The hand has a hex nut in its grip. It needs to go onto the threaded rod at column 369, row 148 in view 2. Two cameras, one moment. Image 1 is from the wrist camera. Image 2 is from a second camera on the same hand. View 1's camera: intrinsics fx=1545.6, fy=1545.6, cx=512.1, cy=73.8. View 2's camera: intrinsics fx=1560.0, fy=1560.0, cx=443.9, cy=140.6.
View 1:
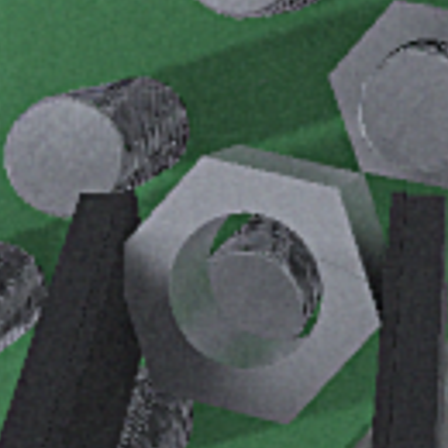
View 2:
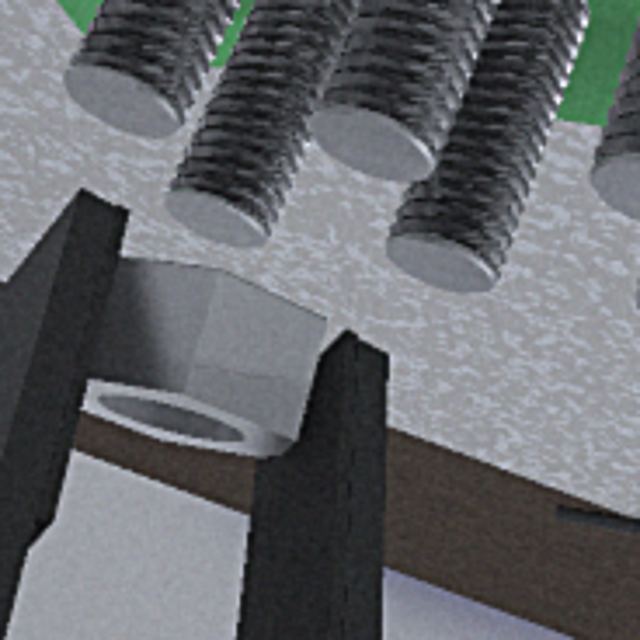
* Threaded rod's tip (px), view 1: (243, 311)
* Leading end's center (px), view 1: (279, 268)
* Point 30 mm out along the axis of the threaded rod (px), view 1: (181, 392)
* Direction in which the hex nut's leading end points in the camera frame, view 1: [0.11, -0.05, 0.99]
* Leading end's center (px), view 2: (206, 300)
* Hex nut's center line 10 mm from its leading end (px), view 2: (172, 416)
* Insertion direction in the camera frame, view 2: [0.32, -0.84, 0.43]
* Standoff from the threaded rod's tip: 1.63 cm
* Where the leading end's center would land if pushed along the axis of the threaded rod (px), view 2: (278, 135)
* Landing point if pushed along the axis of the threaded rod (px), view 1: (302, 237)
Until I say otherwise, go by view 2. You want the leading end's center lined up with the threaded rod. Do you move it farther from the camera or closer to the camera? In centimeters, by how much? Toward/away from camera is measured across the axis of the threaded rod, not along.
Closer, 0.49 cm
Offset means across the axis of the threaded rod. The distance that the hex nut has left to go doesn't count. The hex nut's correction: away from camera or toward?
Toward the camera.
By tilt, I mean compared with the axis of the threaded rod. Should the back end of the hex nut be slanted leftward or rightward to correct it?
It should be slanted leftward.
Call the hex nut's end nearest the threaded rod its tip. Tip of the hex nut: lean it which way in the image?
Right
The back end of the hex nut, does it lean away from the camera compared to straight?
Yes
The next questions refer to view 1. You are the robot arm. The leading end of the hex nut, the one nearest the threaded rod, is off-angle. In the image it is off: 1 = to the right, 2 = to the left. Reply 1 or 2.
1
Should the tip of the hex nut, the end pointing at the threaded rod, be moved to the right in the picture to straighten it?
No
